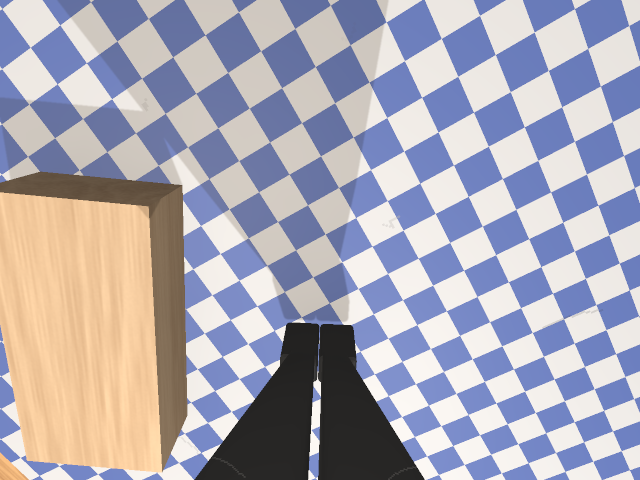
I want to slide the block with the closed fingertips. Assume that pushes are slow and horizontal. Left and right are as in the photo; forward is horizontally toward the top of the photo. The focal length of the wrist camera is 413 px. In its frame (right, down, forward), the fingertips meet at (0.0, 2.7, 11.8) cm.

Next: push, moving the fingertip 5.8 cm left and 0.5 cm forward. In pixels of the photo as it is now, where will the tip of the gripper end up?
(117, 318)

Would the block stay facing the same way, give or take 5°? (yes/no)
yes

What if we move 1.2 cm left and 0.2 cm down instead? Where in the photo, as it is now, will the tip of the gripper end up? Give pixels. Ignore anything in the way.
(277, 331)
